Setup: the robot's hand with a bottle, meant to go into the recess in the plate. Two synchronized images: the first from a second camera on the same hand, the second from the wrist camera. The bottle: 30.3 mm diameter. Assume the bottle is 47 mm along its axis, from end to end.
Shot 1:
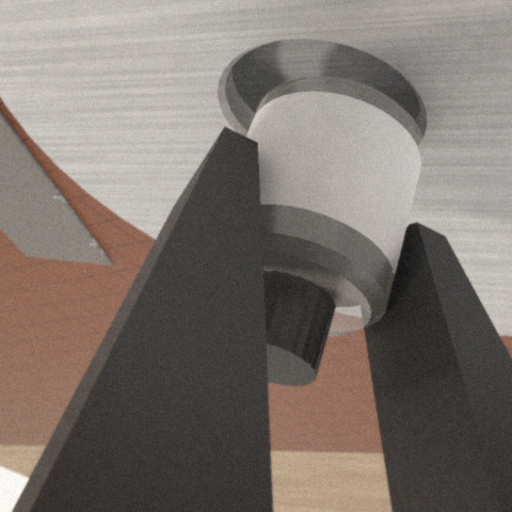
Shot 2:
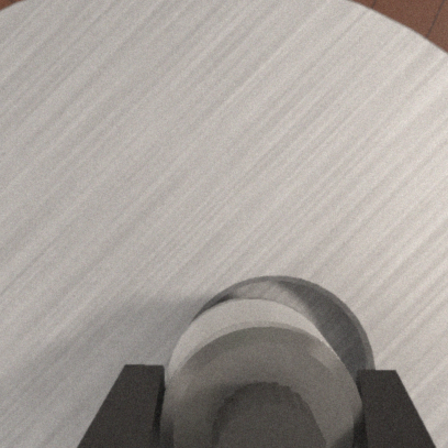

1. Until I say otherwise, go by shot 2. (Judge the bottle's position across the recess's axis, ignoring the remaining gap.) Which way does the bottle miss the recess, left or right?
left
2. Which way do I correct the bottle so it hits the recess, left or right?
right
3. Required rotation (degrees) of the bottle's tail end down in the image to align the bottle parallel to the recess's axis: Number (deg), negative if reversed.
0
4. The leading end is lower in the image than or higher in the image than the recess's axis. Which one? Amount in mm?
lower, 0.1 mm
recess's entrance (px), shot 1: x=319, y=113
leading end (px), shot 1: x=340, y=129
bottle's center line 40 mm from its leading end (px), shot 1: x=280, y=325
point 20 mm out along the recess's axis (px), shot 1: x=297, y=208
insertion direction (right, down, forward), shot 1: [0.23, -0.86, 0.45]
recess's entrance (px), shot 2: x=275, y=375
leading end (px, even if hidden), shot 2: x=250, y=377
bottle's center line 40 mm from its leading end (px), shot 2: x=267, y=444
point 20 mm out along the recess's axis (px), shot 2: x=276, y=403
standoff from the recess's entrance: 1.1 mm
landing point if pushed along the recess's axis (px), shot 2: x=250, y=376
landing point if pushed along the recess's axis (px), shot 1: x=342, y=124
